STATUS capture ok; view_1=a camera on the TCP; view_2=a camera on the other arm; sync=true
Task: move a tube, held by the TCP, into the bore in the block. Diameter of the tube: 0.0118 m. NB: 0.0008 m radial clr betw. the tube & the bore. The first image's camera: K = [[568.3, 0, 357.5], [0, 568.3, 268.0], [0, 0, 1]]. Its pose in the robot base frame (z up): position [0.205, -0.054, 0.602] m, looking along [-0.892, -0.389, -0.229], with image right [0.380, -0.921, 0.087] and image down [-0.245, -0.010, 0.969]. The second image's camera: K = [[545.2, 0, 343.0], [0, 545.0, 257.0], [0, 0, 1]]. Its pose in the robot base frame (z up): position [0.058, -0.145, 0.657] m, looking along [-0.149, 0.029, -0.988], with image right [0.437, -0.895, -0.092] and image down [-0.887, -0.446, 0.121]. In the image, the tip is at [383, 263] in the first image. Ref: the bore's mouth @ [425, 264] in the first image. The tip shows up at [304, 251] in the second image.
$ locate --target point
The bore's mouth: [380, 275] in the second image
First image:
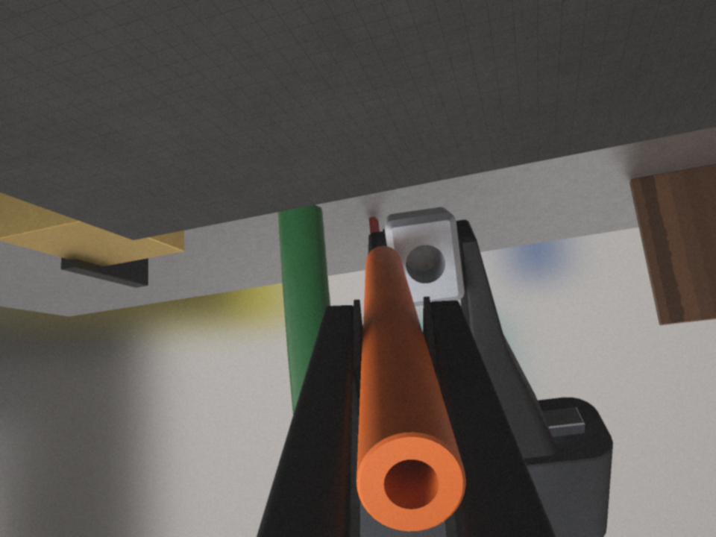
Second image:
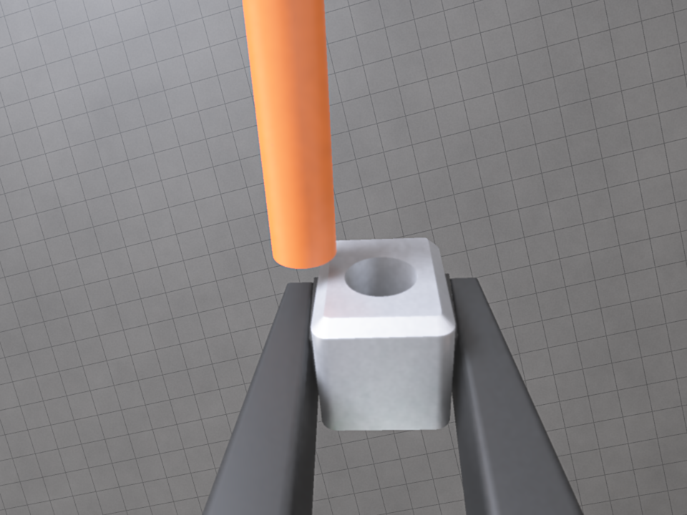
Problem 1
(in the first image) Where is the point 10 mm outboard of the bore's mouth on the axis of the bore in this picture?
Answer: [427, 270]
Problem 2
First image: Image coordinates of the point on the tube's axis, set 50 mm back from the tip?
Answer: [388, 301]
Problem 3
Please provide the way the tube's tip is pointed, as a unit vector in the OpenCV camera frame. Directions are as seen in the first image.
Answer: [0.02, -0.19, 0.98]
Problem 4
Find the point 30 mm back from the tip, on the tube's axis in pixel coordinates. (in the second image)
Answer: [290, 86]
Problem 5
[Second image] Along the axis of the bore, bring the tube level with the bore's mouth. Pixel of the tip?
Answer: [306, 269]
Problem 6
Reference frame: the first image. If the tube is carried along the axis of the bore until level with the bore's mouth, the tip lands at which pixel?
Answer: [383, 261]
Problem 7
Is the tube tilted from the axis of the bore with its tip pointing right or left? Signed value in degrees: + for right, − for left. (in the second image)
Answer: -1
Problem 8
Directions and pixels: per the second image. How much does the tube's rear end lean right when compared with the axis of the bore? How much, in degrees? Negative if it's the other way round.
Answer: +1
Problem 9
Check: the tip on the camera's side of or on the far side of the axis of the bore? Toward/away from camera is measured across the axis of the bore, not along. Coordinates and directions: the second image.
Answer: far side
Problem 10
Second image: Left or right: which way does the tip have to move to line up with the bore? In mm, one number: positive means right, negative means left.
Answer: +13.6
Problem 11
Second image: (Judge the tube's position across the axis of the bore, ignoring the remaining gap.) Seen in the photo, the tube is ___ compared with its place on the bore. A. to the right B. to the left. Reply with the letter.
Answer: B
